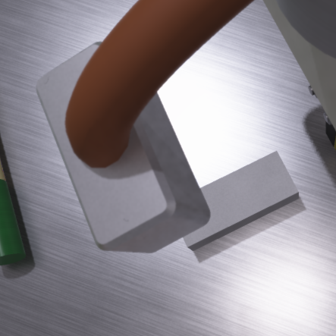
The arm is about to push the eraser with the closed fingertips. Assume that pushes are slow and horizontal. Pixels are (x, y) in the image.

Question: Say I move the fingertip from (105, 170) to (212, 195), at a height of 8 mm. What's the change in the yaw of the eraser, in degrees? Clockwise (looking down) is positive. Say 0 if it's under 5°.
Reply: -29
